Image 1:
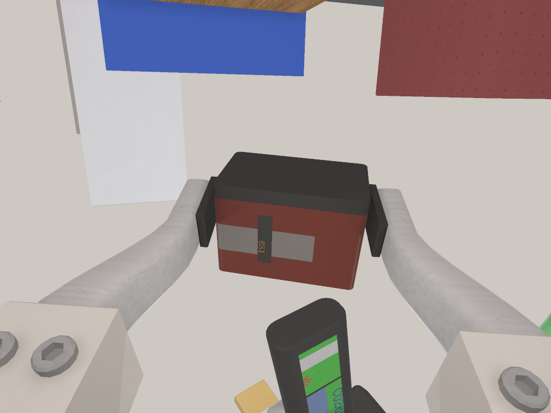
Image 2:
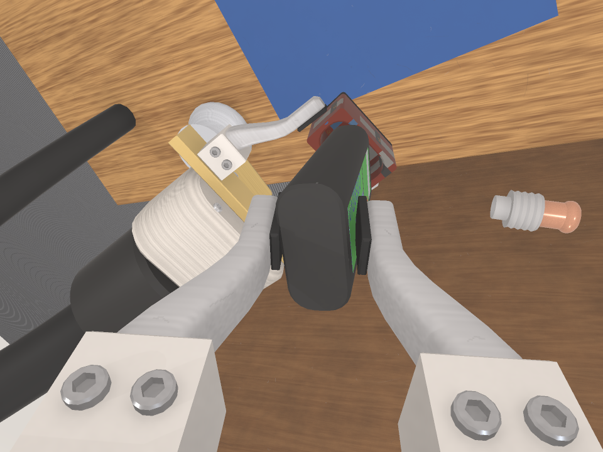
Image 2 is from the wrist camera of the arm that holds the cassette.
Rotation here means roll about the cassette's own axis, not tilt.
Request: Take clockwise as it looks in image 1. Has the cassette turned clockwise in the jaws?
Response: Yes
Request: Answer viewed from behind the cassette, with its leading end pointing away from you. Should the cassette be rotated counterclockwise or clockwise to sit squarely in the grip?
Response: Clockwise
